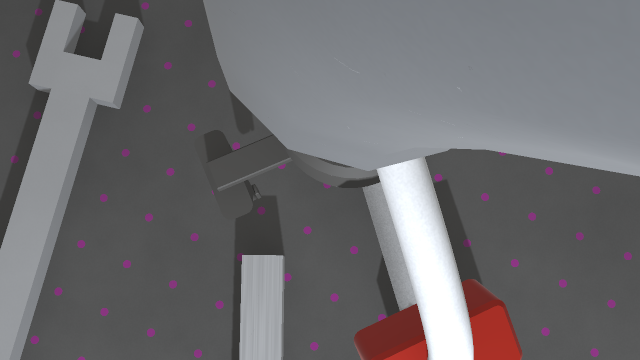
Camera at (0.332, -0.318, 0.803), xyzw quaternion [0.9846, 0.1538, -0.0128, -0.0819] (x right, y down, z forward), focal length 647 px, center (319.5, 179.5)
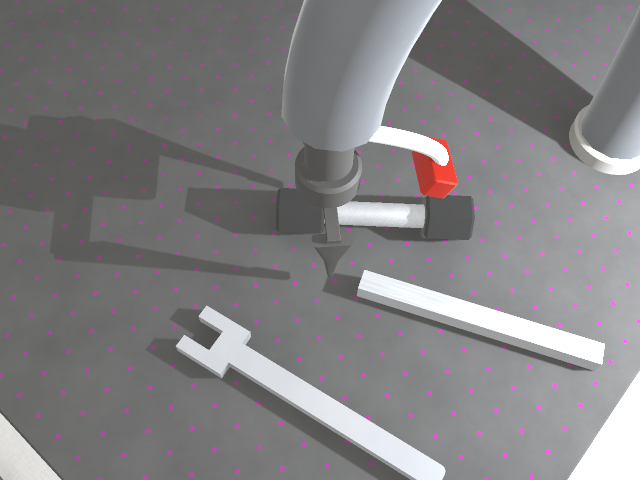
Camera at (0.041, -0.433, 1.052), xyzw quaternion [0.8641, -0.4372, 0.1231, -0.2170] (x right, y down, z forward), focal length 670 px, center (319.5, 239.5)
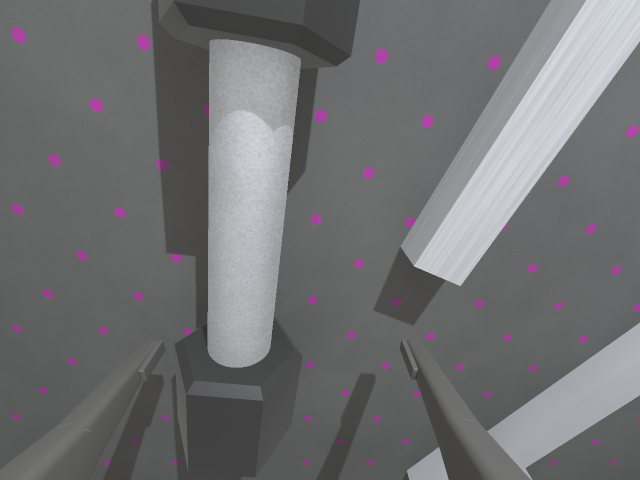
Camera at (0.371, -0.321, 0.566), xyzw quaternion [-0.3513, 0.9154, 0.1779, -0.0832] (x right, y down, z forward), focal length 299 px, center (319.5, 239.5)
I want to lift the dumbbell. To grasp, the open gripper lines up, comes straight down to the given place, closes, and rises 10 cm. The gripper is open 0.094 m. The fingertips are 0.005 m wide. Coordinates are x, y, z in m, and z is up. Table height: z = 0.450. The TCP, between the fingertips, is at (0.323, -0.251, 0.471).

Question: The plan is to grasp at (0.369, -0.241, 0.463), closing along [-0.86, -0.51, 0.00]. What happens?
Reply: It swings in the fingers, since they grip too far from its center of mass.
